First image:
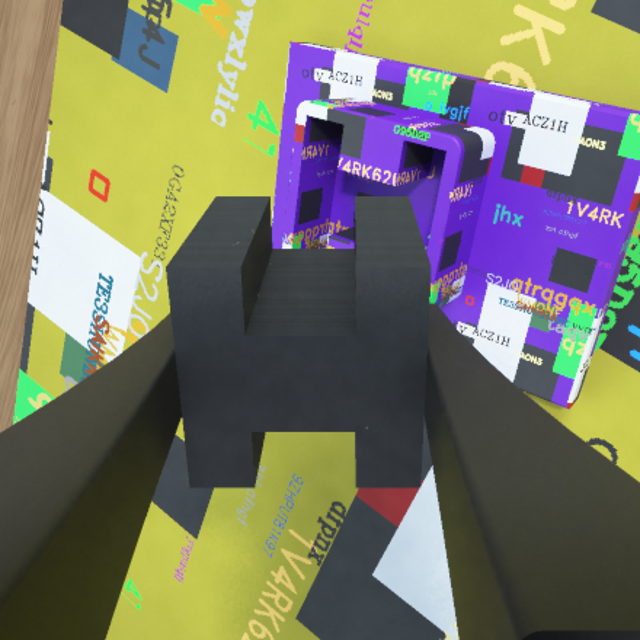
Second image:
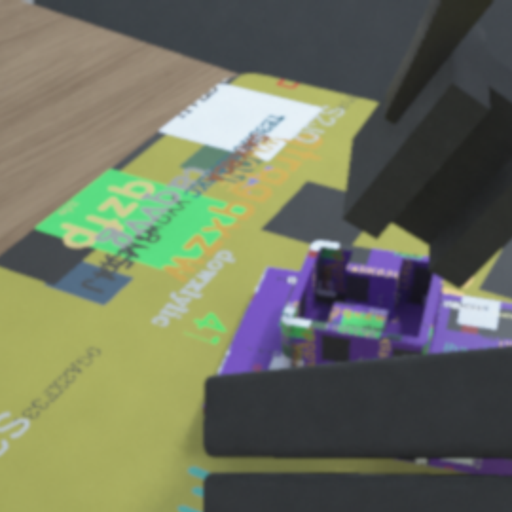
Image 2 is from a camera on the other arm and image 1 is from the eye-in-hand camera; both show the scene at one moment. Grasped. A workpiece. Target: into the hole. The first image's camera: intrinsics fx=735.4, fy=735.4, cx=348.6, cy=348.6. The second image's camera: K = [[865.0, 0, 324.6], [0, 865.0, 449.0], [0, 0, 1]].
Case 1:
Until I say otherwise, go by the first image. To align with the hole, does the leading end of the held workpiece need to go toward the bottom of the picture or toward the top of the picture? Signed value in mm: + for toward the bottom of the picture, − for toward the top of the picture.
-12.6
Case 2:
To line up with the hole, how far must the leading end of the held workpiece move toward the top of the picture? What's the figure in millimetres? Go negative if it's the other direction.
12.6
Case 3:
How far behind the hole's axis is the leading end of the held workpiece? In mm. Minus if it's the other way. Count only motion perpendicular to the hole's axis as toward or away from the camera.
-4.4
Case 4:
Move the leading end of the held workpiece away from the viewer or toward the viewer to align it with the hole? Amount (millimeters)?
Away, 4.4 mm
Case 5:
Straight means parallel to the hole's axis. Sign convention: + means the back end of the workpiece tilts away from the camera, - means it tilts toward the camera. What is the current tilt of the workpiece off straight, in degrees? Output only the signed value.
-28
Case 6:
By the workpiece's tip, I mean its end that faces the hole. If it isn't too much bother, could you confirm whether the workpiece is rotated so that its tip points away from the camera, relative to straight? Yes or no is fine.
Yes
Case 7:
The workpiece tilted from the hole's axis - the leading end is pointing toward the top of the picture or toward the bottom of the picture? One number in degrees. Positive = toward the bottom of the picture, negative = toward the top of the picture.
-16
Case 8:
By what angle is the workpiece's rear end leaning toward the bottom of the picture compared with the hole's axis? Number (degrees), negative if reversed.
16
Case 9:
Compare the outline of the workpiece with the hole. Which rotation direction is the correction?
Clockwise
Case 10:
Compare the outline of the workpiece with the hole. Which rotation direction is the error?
Counterclockwise
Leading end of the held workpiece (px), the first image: [314, 287]
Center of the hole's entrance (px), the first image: [361, 211]
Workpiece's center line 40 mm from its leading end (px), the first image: [304, 370]
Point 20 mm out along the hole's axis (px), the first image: [316, 225]
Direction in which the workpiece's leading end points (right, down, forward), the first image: [0.00, -0.42, 0.91]
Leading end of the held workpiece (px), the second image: [404, 212]
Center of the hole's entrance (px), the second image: [366, 289]
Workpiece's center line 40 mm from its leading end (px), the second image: [499, 103]
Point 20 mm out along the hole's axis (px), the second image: [370, 236]
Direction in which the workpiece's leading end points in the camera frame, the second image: [-0.54, 0.50, 0.68]
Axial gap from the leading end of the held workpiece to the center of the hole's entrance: 34.8 mm
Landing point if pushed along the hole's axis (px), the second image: [395, 309]
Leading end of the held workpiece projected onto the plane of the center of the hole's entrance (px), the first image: [392, 253]
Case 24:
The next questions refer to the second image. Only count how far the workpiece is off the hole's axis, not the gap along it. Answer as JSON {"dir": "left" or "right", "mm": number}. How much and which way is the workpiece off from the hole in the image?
{"dir": "right", "mm": 9.5}
